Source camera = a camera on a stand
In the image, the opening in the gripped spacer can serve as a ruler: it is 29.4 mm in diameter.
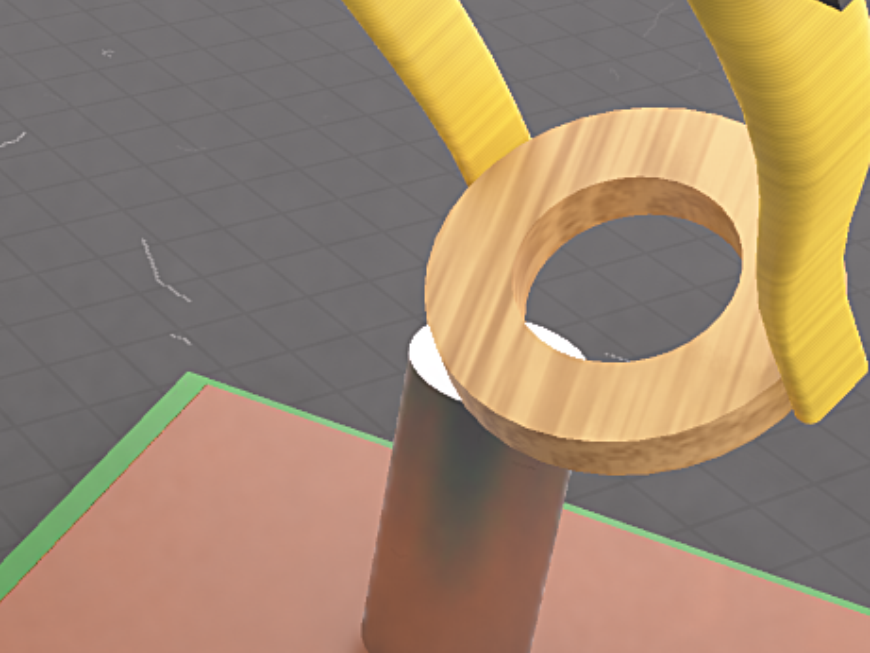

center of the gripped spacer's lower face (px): (636, 304)
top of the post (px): (500, 362)
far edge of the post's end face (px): (511, 318)
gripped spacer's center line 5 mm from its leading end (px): (629, 283)
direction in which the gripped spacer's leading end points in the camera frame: [0.38, 0.55, 0.74]
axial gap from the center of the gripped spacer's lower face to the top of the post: 16 mm
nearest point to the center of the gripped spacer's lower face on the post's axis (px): (520, 262)
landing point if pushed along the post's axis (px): (612, 406)
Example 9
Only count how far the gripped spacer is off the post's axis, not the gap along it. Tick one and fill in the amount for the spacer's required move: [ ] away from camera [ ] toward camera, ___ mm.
Away from camera, 5 mm
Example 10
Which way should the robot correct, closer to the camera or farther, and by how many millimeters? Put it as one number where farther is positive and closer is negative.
+5 mm
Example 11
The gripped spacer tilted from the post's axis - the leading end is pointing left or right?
right
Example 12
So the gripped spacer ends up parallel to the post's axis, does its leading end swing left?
yes
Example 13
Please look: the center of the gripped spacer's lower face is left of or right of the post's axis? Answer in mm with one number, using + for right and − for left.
16
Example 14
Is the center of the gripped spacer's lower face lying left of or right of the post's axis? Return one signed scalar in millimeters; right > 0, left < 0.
16
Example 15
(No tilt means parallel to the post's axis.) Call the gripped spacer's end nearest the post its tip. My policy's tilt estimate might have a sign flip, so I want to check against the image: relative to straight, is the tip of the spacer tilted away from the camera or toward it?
The tip is tilted away from the camera.
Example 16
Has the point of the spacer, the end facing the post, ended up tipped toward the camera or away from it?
Away from it
